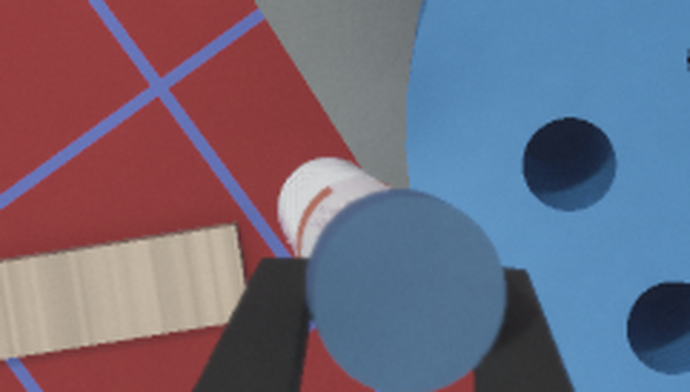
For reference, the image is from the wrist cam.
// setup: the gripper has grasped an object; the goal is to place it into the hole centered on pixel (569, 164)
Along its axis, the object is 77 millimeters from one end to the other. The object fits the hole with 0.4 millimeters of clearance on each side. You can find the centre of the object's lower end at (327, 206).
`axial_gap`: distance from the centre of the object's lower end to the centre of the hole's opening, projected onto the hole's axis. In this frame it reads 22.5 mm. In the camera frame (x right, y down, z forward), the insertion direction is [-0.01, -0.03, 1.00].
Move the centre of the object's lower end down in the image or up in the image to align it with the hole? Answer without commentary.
up

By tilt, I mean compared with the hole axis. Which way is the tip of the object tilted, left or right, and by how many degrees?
Left, 9 degrees

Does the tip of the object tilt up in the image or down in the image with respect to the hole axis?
down

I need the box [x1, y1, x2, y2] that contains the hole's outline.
[522, 117, 616, 211]

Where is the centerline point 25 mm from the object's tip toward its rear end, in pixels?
(346, 226)

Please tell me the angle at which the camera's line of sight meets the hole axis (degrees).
12

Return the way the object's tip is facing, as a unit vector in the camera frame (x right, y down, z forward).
[-0.17, 0.11, 0.98]

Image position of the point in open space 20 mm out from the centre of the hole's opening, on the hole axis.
(582, 196)

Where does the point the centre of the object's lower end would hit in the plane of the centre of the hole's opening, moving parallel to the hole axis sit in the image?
(338, 169)

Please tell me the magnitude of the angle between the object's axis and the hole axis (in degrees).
12
